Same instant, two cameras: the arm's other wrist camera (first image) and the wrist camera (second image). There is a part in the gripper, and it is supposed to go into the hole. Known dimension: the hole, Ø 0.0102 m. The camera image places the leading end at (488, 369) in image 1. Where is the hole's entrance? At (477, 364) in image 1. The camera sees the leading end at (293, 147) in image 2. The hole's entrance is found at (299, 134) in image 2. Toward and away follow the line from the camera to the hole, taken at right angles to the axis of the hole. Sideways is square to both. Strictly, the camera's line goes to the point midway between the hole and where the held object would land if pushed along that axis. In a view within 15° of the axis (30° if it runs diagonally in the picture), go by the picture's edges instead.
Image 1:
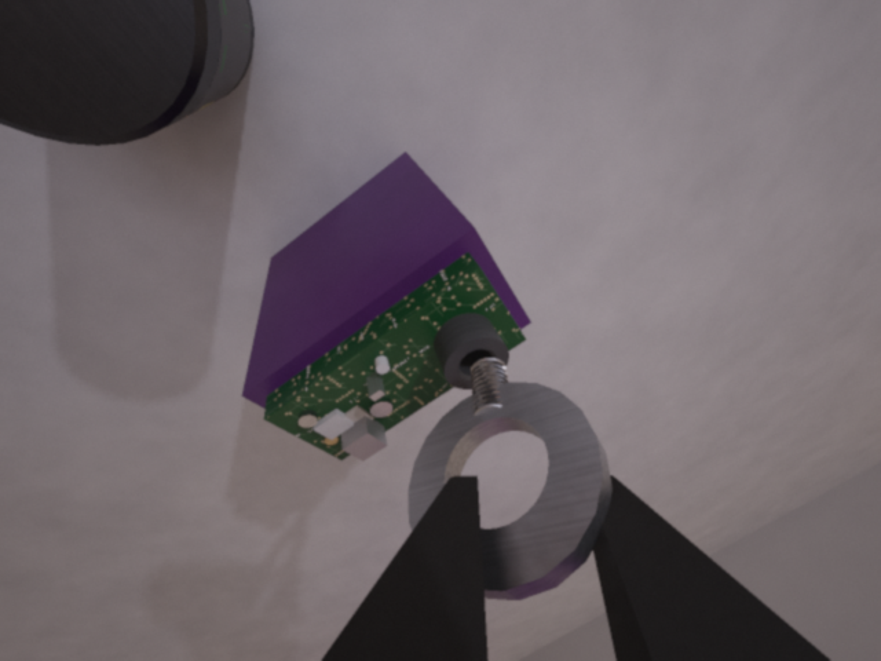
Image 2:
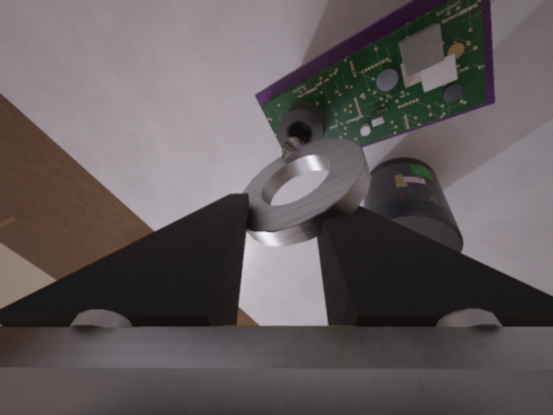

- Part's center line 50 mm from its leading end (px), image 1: (510, 587)
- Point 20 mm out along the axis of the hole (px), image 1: (504, 418)
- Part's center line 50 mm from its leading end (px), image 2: (303, 229)
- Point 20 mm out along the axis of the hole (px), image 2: (287, 153)
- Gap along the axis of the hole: 6.3 mm
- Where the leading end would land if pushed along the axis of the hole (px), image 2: (296, 141)
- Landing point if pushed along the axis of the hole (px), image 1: (480, 354)
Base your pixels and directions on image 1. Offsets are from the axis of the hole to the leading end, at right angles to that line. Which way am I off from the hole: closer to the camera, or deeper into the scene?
Closer to the camera.
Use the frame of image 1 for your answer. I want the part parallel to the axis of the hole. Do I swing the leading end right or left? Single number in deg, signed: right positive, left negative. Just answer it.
-16
